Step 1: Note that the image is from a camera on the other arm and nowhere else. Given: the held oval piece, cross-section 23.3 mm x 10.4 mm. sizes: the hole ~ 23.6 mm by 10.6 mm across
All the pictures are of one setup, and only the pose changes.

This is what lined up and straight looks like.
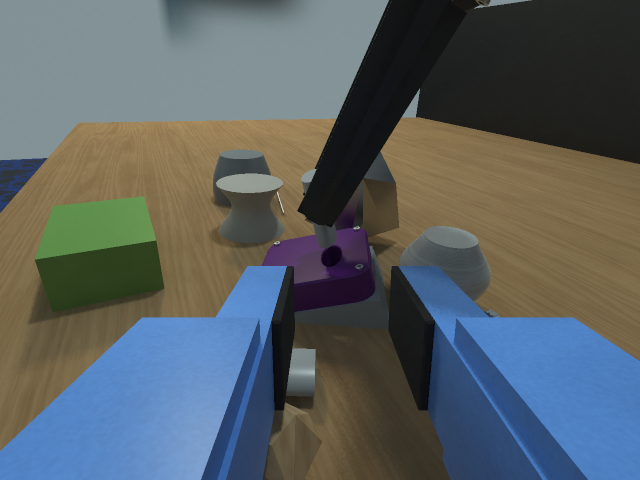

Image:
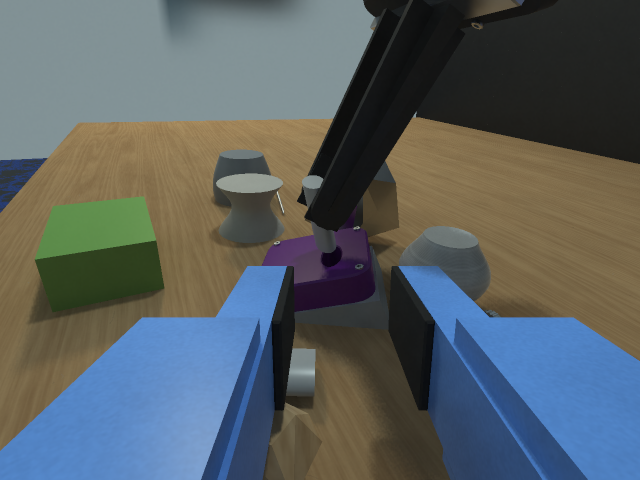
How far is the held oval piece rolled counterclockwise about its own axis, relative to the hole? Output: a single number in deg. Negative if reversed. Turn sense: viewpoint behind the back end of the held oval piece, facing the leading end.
15
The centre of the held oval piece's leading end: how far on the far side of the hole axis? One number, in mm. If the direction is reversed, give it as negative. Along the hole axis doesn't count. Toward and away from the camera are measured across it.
1.1
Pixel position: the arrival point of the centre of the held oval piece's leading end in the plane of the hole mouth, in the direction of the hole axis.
[328, 255]
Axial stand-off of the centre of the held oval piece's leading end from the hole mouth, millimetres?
7.2 mm

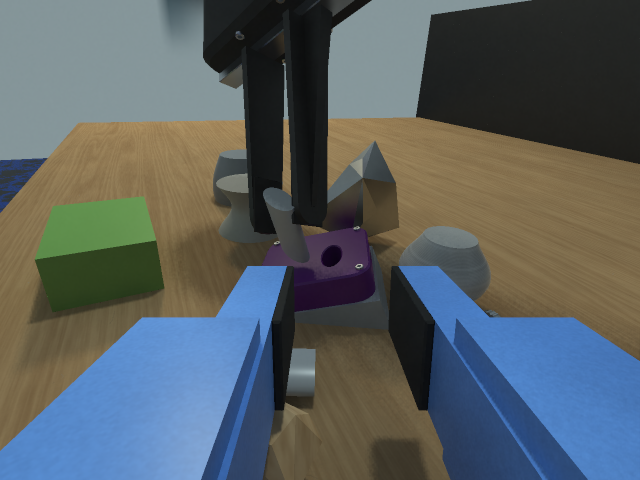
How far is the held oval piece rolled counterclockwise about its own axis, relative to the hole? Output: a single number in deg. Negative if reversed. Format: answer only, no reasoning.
36
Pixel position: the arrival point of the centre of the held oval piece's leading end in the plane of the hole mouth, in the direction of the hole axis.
[299, 263]
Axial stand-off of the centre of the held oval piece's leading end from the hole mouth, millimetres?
8.3 mm

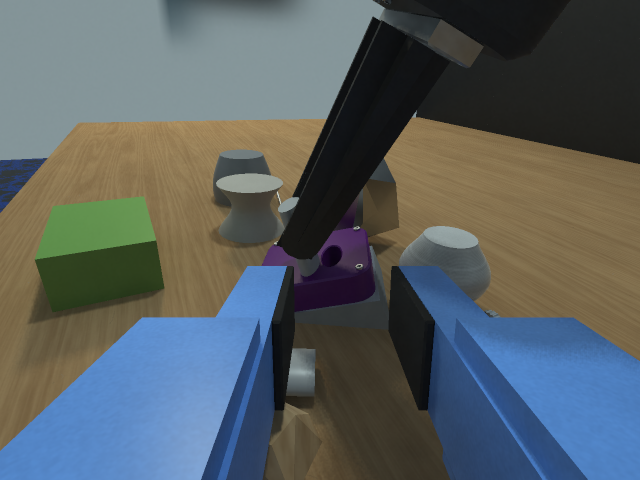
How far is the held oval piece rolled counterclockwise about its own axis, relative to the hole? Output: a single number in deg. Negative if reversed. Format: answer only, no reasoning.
0
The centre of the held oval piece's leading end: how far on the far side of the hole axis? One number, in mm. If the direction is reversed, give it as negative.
-6.5
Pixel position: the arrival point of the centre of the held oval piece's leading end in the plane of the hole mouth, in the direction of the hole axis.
[310, 266]
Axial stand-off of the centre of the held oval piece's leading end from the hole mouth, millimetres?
0.7 mm

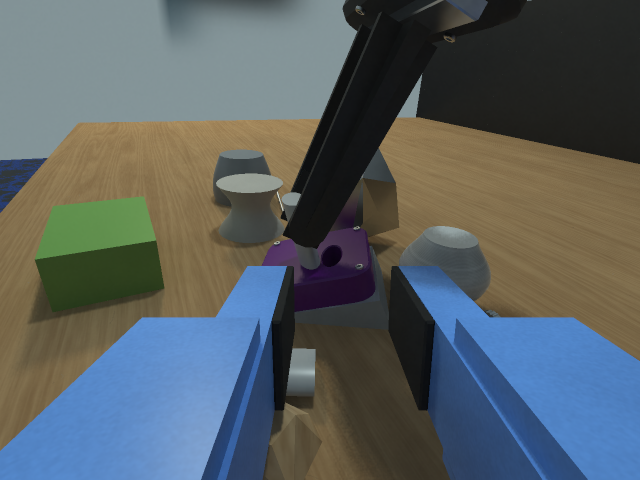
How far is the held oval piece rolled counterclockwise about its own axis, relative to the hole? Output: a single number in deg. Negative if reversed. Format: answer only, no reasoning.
20
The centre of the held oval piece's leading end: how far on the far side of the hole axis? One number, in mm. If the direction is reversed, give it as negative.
-2.7
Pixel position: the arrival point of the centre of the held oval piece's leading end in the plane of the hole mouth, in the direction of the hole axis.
[310, 263]
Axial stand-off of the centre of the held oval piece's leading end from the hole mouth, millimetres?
2.2 mm

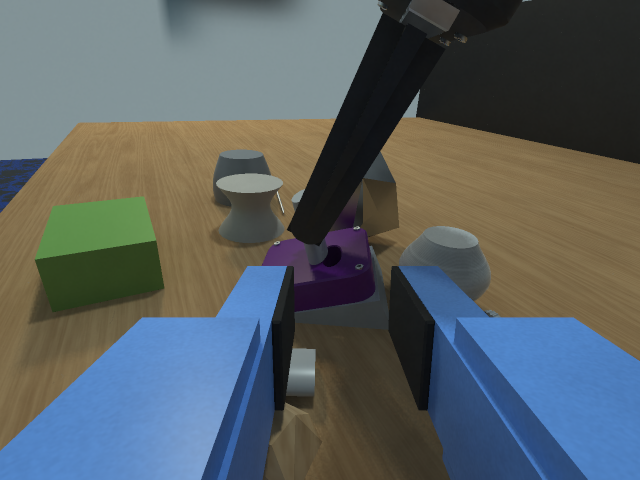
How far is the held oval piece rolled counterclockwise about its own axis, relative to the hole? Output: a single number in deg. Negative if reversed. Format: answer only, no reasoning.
-4
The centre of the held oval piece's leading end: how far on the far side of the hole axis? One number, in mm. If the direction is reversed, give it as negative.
3.0
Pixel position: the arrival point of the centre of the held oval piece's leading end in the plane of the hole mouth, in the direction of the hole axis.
[318, 255]
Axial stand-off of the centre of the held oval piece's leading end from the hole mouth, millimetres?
0.6 mm

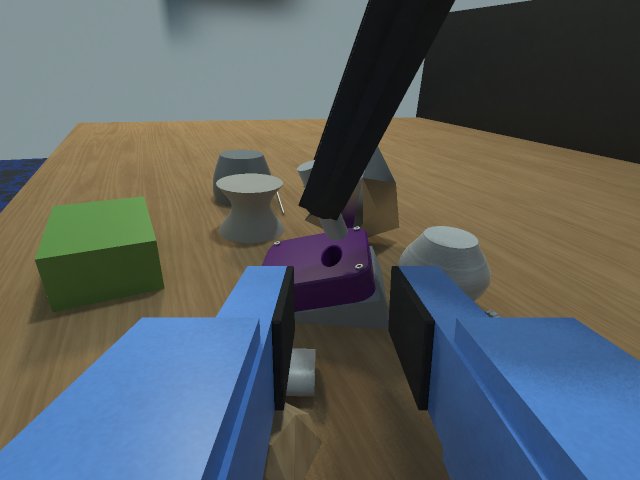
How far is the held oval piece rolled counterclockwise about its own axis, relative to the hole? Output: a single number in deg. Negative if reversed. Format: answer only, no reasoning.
17
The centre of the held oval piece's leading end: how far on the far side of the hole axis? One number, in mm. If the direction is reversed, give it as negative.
-14.0
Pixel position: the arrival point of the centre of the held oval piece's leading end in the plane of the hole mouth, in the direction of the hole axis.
[344, 265]
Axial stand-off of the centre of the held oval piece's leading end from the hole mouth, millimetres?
18.5 mm
